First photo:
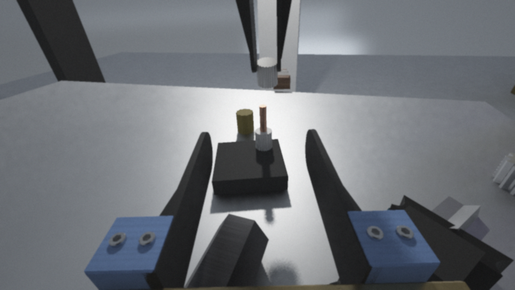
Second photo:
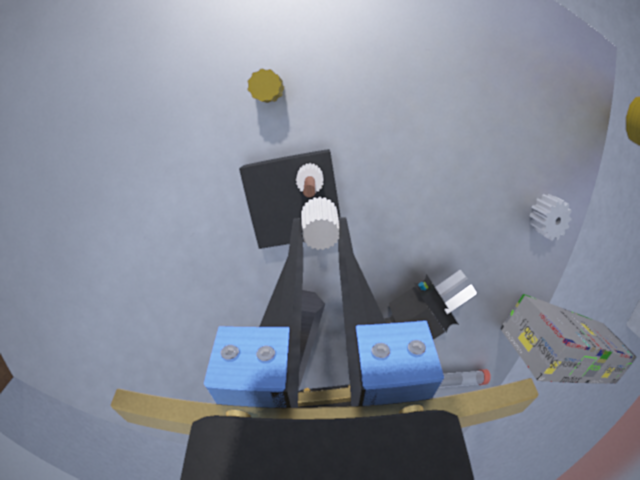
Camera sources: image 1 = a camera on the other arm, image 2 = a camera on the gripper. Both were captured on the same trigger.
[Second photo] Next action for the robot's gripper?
Swing the gripped dial's rear end 14 degrees up in the image, pivoting on its leading end. Shift the gripped dial 0.45 cm left and 0.49 cm up in the image. Then slide it straight on.

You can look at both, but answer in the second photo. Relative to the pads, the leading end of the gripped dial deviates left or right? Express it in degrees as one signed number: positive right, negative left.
-1
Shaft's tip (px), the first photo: (262, 105)
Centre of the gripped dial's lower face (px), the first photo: (267, 83)
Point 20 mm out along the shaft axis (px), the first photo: (262, 81)
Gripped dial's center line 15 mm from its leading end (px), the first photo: (267, 64)
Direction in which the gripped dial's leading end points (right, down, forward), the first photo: [0.04, 0.69, 0.72]
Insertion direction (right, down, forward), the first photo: [0.04, 0.84, 0.54]
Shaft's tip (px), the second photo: (309, 190)
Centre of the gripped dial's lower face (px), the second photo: (319, 212)
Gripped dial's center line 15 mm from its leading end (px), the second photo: (320, 232)
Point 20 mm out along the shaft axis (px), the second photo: (308, 202)
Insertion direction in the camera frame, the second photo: [-0.02, -0.39, 0.92]
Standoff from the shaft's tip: 2.00 cm
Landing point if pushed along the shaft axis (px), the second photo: (318, 200)
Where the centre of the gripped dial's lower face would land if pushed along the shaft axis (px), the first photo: (267, 108)

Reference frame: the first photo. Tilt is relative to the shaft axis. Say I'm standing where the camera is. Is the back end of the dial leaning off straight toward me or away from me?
Toward

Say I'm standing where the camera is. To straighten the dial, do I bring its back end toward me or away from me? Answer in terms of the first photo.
Away
